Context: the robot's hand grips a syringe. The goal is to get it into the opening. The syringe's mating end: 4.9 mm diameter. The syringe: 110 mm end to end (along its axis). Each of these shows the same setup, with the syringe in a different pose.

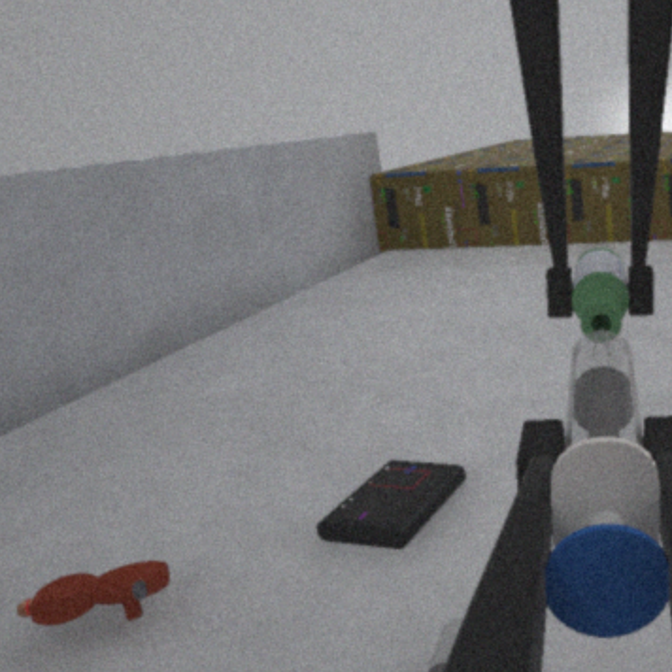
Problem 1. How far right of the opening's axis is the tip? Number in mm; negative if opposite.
0
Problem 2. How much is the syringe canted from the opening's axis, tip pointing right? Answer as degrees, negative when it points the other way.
0
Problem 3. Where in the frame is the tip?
(601, 335)

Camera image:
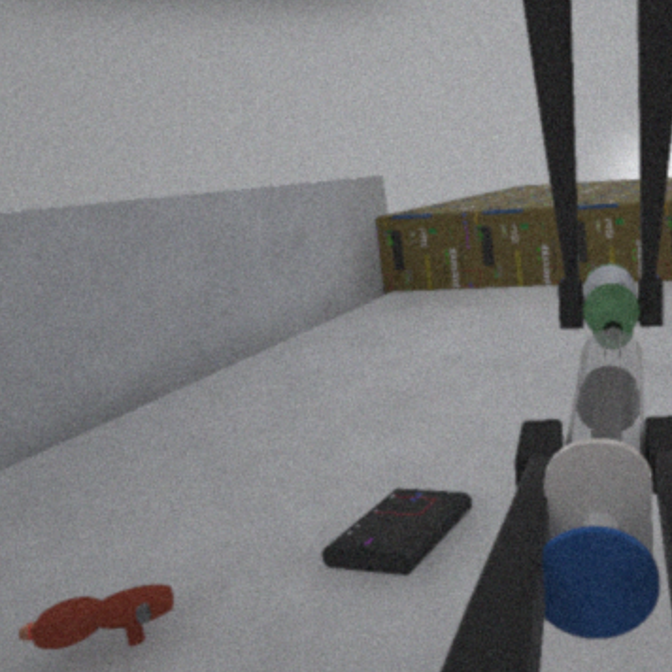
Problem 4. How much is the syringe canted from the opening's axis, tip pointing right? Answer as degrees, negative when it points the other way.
3
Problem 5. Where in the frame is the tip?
(613, 333)
